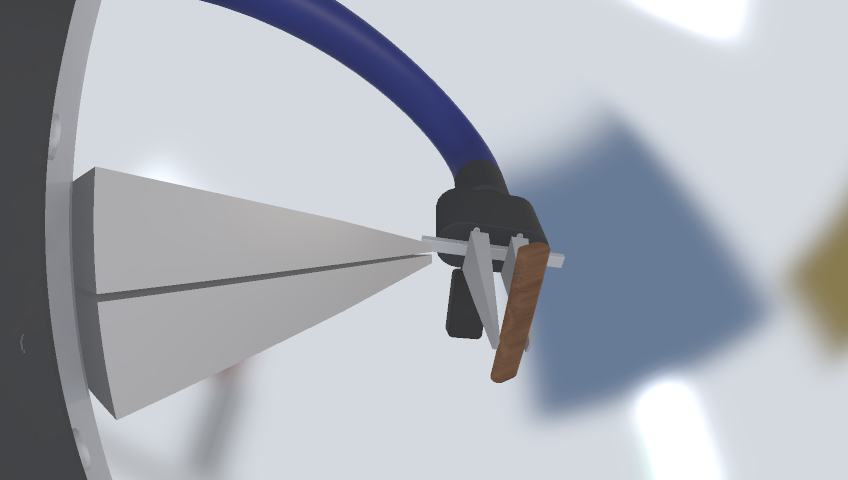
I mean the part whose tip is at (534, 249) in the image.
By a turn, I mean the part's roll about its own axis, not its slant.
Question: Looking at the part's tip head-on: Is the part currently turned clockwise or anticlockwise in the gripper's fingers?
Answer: anticlockwise
